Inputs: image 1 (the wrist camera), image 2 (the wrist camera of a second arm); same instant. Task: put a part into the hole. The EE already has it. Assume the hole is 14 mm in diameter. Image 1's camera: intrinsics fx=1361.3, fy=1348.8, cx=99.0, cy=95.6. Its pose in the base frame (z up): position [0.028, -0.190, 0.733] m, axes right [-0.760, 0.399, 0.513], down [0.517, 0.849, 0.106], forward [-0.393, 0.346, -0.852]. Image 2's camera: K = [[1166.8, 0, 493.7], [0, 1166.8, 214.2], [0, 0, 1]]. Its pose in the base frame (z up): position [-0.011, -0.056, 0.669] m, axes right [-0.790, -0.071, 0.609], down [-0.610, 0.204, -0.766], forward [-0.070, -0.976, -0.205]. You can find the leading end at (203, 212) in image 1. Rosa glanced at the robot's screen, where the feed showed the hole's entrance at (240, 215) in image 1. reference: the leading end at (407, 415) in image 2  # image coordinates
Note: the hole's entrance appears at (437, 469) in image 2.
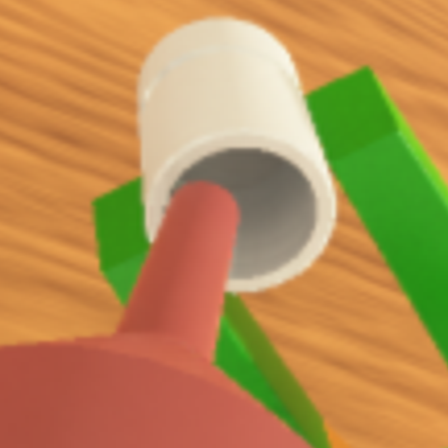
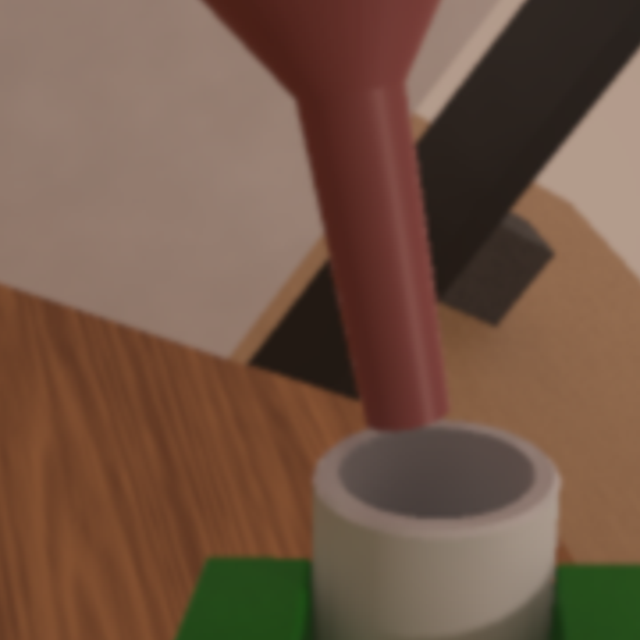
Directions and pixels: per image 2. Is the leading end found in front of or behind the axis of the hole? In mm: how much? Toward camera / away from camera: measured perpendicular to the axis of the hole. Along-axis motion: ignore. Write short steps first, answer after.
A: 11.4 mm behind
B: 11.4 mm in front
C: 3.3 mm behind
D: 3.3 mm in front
Image 2: leading end at (407, 415), hole at (437, 469)
Image 1: leading end at (203, 212), hole at (240, 215)
Let g be the gap along the axis, d the offset away from image 2's camera, and s the offset to the right in image 2
s ≈ -2.2 mm
In image 2 it looks 3.8 mm out along the axis: 0.89 g + 0.45 d + 0.01 s = 3.8
In image 1 it looks -0.8 mm out along the axis: 0.51 g - 0.82 d - 0.28 s = -0.8
Solving: g = 2.6 mm, d = 3.3 mm
So: C
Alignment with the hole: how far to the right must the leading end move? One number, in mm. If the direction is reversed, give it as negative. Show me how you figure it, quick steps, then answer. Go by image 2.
Leading end at (407, 415), hole at (437, 469)
Gap along the axis ≈ 2.6 mm
Pushed straight in, it lands at (407, 447)
Its miss has a component of 30.7 px to the left
Scale that way ≈ 13.83 px/mm
Offset = 30.7 / 13.83 = 2.2 mm
So: +2.2
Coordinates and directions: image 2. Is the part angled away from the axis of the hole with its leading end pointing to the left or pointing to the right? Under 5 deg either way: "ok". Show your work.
Leading end at (407, 415)
30 mm back along its center line: (335, 4)
If it were straight, that would be at (418, 0)
The difference has a component of 84.9 px to the left
At about 14.8 px/mm, that's 84.9 / 14.8 = 5.7 mm
Its tail end leans asin(5.7 / 30) = 11° that way, so its leading end points to the right
So: right
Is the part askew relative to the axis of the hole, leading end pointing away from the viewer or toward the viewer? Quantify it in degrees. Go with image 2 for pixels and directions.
toward, 6 deg
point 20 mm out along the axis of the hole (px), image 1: (265, 343)
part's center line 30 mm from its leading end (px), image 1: (140, 426)
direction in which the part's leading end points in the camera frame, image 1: [0.21, -0.42, 0.88]
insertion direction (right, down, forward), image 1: [0.00, -0.42, 0.91]
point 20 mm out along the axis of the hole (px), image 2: (445, 196)
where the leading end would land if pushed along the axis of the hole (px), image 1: (201, 198)
